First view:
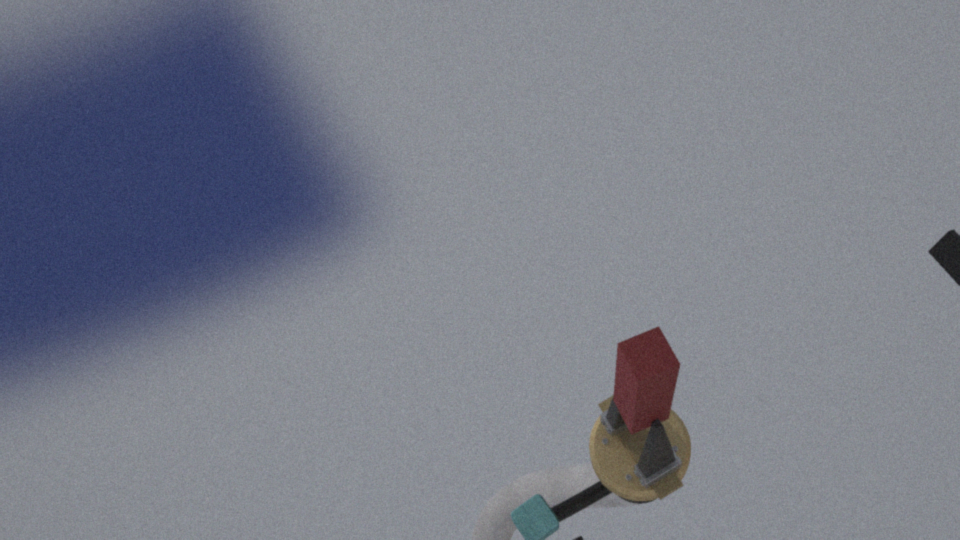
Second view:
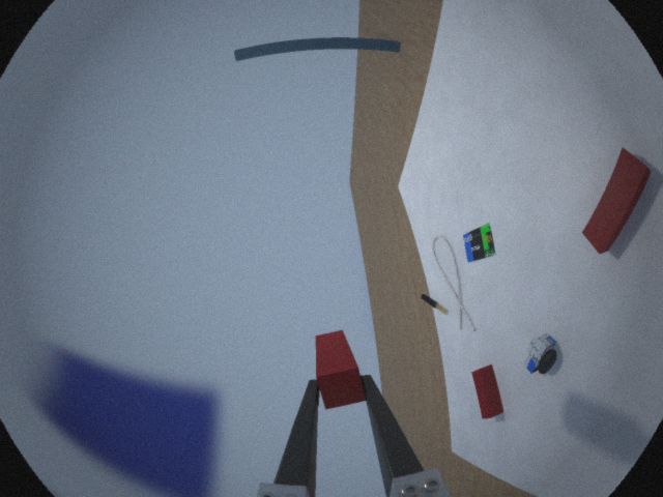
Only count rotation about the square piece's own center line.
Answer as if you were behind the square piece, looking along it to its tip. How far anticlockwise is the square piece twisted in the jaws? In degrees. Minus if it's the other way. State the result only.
7

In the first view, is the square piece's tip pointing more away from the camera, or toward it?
toward
